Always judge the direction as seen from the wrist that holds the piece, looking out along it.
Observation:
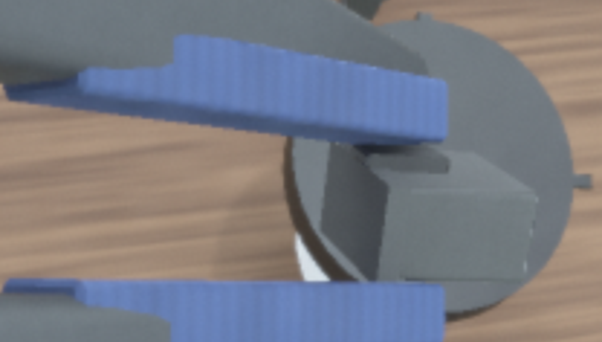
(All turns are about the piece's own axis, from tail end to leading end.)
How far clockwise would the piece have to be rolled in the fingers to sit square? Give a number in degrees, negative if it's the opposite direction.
-19
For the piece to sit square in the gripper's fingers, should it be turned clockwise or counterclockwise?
counterclockwise
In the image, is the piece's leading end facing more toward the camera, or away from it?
away
